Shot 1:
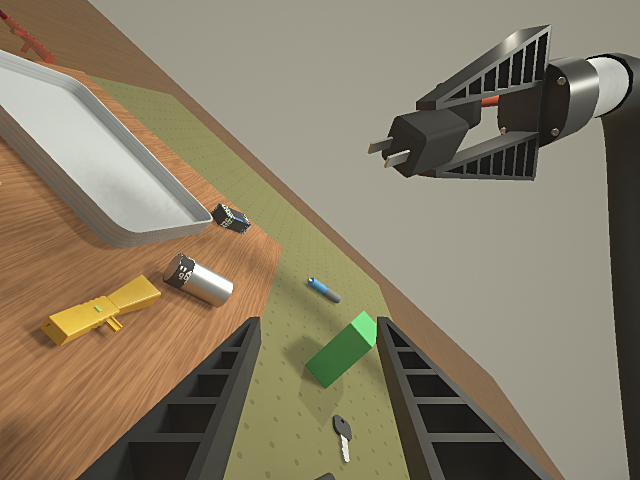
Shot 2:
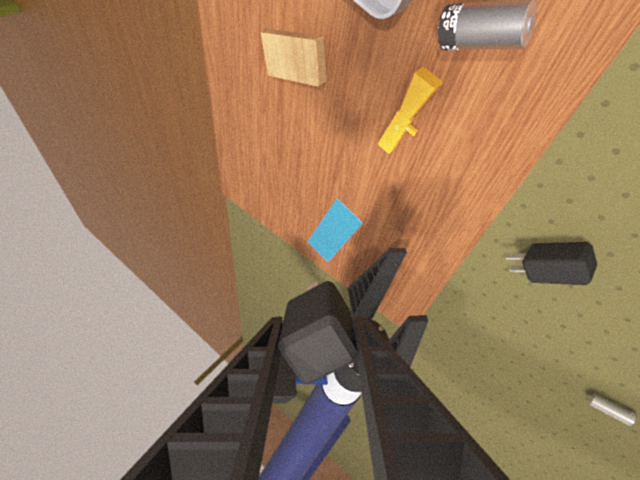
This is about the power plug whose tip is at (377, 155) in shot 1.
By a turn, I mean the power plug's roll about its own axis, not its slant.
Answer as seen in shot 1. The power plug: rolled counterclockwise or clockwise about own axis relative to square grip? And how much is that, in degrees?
clockwise, 30 degrees

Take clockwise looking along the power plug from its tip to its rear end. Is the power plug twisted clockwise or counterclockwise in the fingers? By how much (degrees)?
clockwise, 30 degrees

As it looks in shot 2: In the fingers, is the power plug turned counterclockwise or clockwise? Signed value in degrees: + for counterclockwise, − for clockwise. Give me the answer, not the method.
30

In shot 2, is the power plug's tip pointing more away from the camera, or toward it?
away
